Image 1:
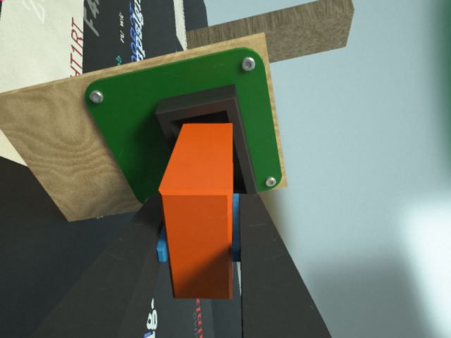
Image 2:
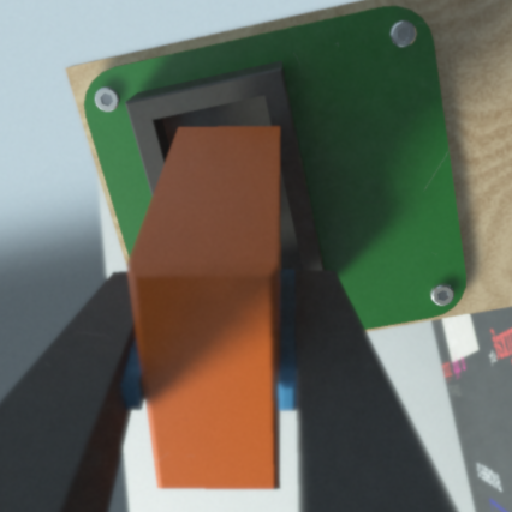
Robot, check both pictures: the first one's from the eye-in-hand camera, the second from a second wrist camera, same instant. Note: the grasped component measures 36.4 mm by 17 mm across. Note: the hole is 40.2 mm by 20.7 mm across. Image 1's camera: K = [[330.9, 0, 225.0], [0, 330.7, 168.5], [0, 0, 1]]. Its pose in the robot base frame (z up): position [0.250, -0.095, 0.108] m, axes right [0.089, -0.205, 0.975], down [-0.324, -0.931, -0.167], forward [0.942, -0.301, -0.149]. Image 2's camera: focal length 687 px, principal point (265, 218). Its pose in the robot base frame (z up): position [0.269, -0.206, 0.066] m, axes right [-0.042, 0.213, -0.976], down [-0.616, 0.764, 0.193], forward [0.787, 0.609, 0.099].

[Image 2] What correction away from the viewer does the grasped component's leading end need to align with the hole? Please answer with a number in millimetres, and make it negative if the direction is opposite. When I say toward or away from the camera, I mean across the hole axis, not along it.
0
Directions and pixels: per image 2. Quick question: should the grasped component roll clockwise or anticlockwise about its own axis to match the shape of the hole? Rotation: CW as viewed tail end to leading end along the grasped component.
anticlockwise
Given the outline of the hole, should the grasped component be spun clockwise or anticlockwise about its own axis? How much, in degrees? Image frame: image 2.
anticlockwise, 11.6 degrees
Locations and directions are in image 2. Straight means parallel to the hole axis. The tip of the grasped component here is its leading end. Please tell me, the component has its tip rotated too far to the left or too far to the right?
Too far to the left.
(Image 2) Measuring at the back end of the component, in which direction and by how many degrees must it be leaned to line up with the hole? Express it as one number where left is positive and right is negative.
+2.4°
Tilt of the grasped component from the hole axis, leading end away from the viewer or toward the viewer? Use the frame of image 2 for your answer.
toward
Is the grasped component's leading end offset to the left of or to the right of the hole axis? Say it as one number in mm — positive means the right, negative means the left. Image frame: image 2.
0
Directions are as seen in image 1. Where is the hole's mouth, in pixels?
(211, 161)
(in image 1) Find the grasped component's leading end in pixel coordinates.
(210, 168)
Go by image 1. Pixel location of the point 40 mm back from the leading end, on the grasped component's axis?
(200, 239)
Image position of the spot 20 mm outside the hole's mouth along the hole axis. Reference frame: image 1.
(208, 196)
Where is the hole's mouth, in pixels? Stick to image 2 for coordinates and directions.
(233, 211)
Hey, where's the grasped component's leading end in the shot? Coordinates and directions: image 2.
(233, 219)
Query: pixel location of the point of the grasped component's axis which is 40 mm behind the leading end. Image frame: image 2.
(214, 366)
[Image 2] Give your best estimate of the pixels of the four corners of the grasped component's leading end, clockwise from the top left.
(185, 130), (274, 129), (276, 298), (198, 298)
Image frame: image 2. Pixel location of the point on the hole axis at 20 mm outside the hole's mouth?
(224, 252)
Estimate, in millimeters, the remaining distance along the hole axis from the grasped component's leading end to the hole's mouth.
5 mm
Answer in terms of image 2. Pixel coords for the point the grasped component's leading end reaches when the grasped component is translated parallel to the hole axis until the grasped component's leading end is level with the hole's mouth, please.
(235, 211)
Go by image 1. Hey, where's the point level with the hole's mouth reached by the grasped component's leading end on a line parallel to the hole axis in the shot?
(210, 161)
